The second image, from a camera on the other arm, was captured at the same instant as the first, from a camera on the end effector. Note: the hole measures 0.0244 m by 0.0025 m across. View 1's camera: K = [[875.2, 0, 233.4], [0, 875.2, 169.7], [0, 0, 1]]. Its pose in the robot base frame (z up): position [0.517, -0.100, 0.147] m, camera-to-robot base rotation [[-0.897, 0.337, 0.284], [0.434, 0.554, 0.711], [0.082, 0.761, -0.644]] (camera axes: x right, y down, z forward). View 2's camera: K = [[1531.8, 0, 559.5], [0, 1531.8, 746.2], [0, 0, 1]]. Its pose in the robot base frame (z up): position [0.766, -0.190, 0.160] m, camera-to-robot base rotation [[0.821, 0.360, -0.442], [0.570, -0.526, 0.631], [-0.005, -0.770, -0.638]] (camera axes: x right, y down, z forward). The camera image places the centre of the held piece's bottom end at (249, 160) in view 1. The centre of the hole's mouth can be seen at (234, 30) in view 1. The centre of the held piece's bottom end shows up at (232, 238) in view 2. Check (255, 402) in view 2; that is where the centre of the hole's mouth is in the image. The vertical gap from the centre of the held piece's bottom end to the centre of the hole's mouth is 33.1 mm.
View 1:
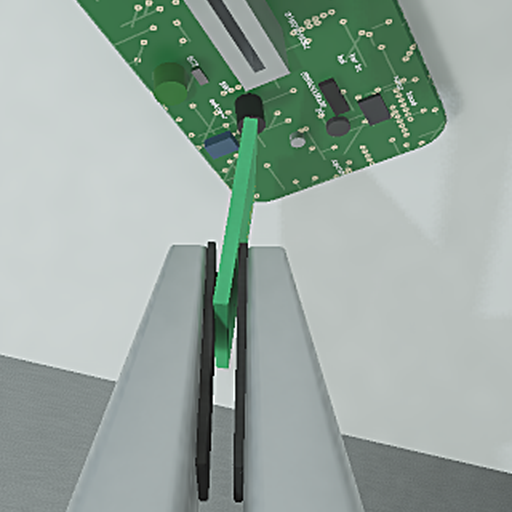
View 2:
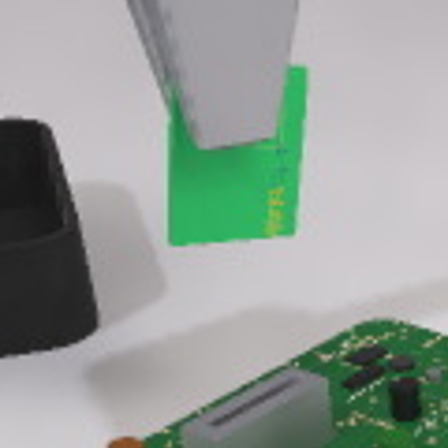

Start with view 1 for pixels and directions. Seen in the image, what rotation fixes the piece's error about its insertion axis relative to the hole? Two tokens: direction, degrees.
anticlockwise 26
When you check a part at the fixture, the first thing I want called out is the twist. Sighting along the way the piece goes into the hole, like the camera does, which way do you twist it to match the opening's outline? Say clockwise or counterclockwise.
counterclockwise
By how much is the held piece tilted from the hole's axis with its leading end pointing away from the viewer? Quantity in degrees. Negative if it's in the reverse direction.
-5
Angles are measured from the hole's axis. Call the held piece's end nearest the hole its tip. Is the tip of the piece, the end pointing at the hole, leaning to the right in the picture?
Yes
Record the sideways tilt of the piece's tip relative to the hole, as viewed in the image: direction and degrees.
Right, 13°
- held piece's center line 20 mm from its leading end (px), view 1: (232, 266)
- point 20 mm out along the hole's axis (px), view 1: (243, 104)
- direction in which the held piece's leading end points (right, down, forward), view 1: [0.14, -0.82, 0.55]
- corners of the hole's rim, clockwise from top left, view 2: (207, 424), (292, 377), (301, 380), (216, 427)
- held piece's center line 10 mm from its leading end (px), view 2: (234, 189)
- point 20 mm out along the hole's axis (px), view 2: (241, 306)
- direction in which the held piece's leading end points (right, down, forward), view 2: [-0.20, 0.66, 0.73]
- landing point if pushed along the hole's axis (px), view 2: (255, 402)
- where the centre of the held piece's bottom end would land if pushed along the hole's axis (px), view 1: (233, 30)
